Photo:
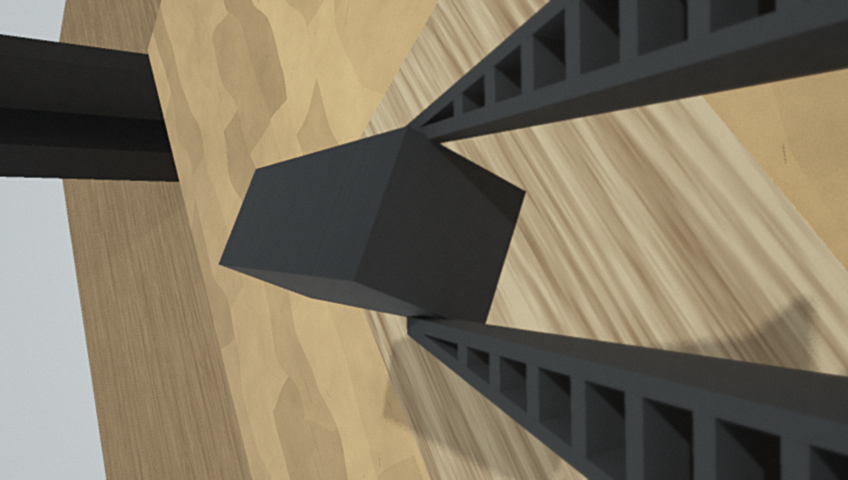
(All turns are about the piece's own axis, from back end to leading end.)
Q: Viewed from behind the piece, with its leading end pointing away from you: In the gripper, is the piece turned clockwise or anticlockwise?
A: Clockwise
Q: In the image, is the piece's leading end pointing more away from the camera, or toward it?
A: Away
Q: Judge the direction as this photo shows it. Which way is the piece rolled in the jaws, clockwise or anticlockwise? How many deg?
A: Clockwise, 23°
